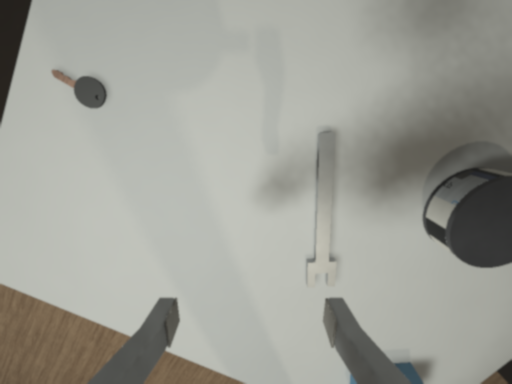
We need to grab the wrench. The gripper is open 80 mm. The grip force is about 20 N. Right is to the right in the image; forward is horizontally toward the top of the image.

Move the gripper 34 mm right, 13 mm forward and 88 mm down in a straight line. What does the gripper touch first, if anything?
Nothing
